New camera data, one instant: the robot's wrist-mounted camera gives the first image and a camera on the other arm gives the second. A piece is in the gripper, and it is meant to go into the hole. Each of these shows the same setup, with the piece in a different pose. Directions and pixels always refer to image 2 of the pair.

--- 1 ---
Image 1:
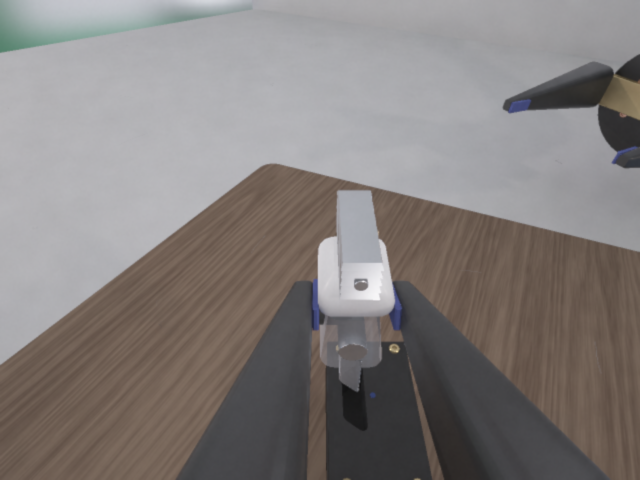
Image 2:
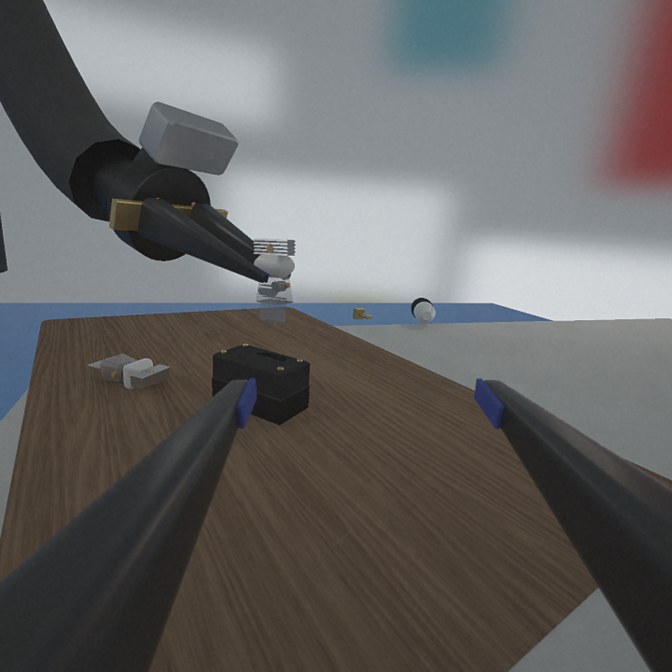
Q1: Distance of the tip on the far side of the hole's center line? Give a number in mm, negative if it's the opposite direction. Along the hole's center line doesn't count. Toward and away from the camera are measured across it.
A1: 4.0
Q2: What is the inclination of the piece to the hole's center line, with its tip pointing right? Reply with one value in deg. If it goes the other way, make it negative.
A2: 2

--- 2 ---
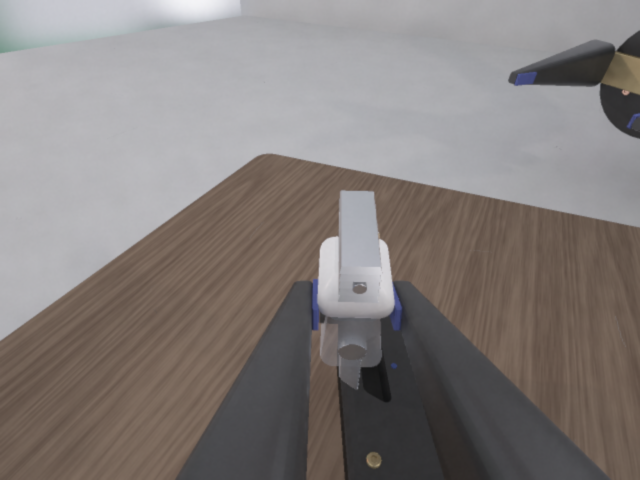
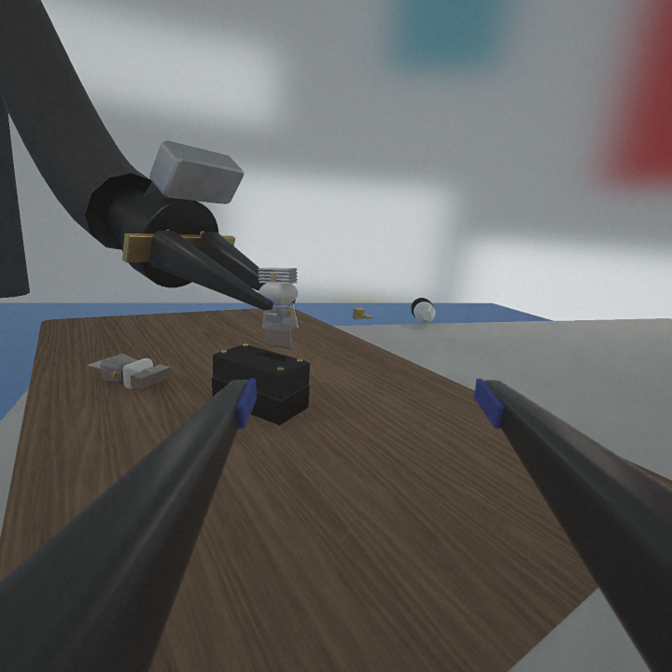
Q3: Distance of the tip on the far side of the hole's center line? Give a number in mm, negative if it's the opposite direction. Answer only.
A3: 6.8
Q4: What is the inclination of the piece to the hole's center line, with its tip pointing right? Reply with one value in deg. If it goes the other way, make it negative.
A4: 5
